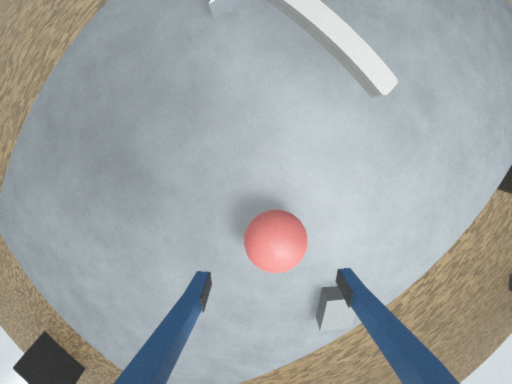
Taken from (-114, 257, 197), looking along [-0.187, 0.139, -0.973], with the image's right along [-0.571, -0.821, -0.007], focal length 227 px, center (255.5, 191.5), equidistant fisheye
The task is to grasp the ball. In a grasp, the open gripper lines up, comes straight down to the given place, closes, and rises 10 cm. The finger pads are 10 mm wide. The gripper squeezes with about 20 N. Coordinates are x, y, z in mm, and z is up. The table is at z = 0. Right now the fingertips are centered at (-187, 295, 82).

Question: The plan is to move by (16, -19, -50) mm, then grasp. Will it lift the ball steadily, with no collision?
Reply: No
